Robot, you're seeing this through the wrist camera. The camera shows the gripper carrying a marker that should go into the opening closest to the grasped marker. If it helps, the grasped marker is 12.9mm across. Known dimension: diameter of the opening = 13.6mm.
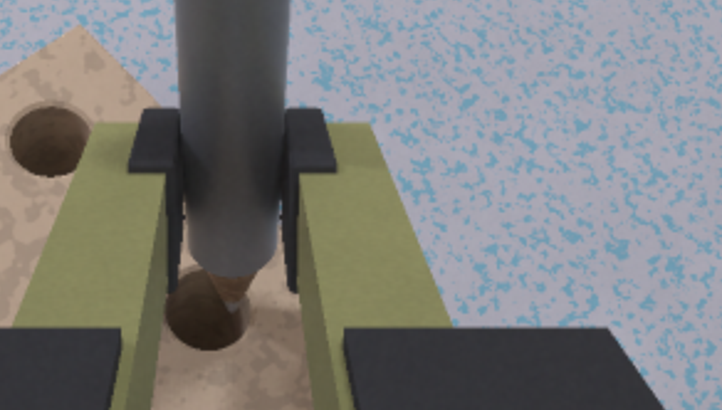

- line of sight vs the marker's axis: 31 deg
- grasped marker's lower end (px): (232, 308)
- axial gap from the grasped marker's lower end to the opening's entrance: 0 mm
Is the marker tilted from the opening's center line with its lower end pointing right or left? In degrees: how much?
right, 9 deg
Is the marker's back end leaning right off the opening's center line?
no
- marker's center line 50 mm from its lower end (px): (232, 91)
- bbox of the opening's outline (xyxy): [164, 267, 251, 349]
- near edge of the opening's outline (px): (196, 347)
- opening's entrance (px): (208, 307)
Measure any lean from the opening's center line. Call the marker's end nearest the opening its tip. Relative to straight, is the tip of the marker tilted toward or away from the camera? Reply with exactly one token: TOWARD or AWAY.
TOWARD
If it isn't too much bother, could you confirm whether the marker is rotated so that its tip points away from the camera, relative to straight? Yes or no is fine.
No
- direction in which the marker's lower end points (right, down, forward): [0.00, 0.63, 0.78]
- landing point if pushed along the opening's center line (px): (232, 309)
